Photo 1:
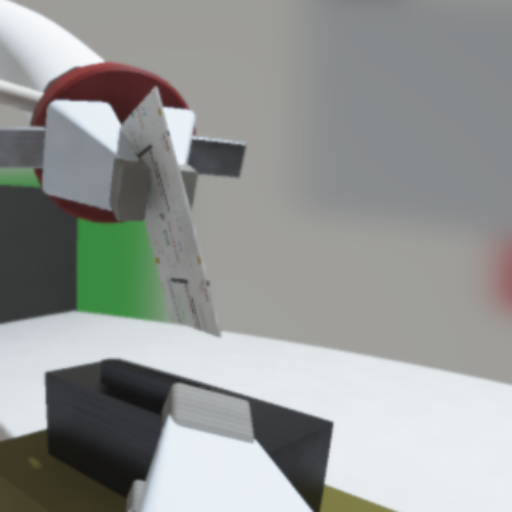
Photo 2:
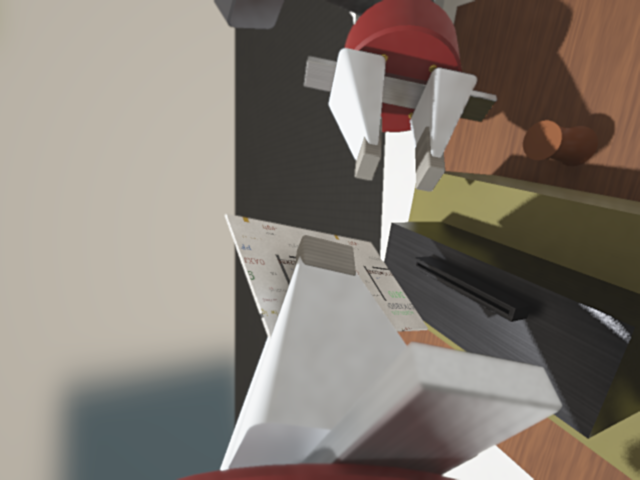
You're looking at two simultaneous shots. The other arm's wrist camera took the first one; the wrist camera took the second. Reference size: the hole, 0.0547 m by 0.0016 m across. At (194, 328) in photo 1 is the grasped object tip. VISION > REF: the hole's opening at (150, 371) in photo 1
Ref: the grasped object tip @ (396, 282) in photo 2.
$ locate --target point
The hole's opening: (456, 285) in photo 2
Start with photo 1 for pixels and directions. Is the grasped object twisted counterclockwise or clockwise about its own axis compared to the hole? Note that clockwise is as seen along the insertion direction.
Clockwise
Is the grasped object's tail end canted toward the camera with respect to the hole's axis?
Yes
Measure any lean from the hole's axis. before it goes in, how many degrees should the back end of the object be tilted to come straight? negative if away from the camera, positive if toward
-2°
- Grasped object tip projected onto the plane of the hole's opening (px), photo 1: (191, 379)
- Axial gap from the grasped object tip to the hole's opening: 20.2 mm
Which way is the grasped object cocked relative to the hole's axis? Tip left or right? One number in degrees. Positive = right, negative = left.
17
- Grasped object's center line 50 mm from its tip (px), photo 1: (160, 200)
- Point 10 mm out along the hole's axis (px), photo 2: (440, 287)
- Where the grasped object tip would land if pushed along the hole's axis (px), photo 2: (426, 279)
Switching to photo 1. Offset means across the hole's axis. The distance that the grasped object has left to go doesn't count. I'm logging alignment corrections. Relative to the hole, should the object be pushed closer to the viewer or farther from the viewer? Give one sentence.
It should be pushed farther from the viewer.
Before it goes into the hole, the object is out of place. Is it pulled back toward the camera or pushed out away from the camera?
Pulled back
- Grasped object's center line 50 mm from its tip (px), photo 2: (322, 275)
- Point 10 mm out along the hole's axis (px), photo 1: (151, 347)
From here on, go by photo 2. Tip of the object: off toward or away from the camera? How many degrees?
Away, 16°
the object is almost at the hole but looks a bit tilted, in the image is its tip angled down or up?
its tip is angled down.
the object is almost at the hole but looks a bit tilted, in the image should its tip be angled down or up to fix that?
its tip should be angled up.
